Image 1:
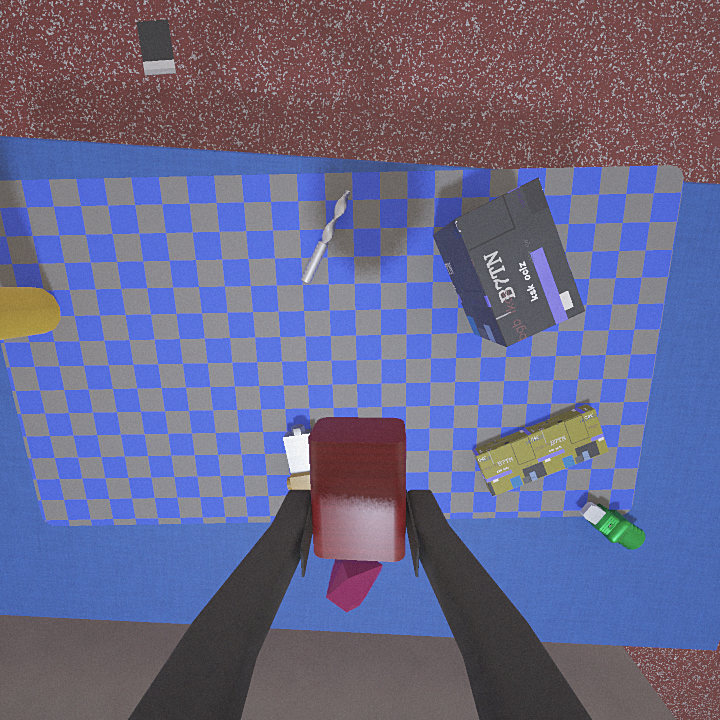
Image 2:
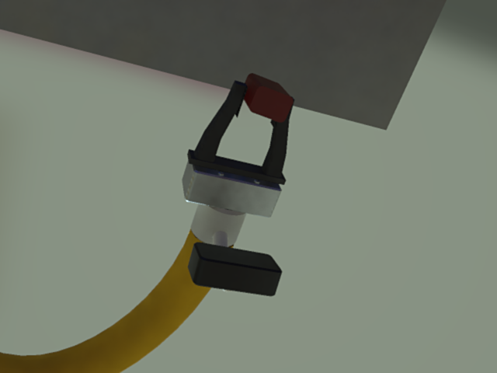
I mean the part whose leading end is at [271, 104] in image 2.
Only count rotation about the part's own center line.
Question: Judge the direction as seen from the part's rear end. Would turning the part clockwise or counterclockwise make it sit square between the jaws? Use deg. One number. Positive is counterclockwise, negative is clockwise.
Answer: -5
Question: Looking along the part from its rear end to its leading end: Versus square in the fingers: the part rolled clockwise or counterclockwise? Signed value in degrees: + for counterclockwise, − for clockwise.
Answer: 5
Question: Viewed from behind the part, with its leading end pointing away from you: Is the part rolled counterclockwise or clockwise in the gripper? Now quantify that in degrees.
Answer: counterclockwise, 5°
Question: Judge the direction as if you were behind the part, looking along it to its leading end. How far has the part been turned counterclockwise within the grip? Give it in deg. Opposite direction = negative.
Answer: 5
